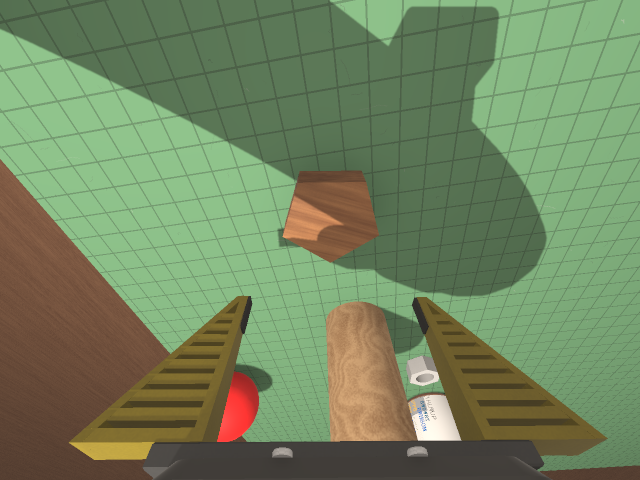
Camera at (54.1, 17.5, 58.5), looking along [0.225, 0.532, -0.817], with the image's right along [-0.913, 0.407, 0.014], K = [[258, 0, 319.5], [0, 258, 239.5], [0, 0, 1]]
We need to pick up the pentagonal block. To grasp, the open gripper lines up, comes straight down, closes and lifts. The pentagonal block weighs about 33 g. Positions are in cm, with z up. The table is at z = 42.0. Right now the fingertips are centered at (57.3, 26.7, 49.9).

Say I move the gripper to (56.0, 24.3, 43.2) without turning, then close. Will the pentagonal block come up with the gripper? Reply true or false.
true

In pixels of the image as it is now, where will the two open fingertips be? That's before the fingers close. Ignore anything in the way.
(270, 188) and (393, 190)

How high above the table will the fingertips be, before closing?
1.2 cm

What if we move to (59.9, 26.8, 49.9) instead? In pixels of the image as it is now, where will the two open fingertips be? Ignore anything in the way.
(210, 314) and (364, 315)

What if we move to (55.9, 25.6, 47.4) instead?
(272, 241) and (420, 243)
